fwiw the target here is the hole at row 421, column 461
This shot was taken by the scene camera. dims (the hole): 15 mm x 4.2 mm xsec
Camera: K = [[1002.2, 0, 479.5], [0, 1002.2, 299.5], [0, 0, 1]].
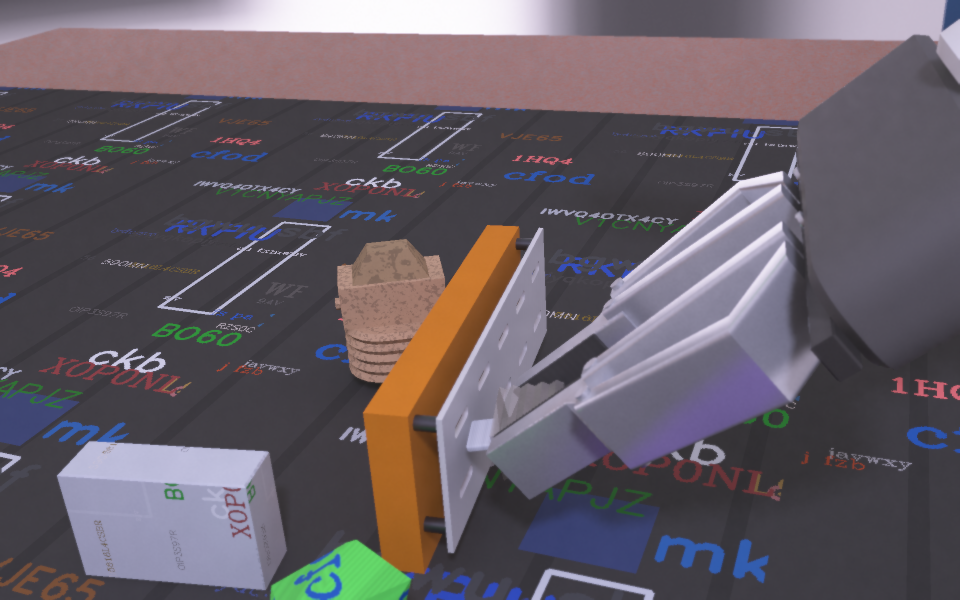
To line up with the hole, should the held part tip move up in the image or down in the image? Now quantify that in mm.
4.3 mm up
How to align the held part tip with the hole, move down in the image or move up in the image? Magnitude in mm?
4.3 mm up
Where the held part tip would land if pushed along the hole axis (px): (466, 435)
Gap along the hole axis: 1.3 mm
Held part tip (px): (470, 436)
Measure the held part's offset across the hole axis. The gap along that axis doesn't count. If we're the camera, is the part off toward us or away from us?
away from us
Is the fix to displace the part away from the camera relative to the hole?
No
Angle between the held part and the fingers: 31 degrees
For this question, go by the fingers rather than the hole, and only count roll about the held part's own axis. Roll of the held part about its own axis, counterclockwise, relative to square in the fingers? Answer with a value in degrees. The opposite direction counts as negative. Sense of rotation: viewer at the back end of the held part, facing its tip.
9
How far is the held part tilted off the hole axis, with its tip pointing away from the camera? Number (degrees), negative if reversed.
2
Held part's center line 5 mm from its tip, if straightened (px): (485, 437)
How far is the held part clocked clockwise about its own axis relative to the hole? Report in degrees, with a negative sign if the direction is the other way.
-8
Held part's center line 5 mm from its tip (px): (485, 434)
